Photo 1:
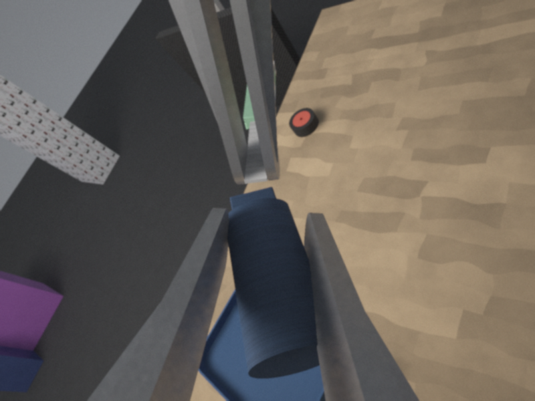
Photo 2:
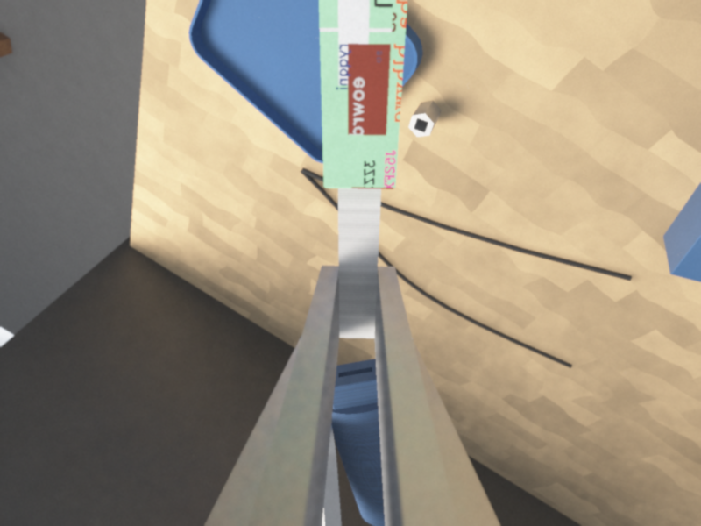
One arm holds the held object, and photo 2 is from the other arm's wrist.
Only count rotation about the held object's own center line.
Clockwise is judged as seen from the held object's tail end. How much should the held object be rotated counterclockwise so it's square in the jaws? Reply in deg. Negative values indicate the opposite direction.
-11

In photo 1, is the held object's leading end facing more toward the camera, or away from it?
away

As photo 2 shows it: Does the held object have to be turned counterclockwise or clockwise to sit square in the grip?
counterclockwise
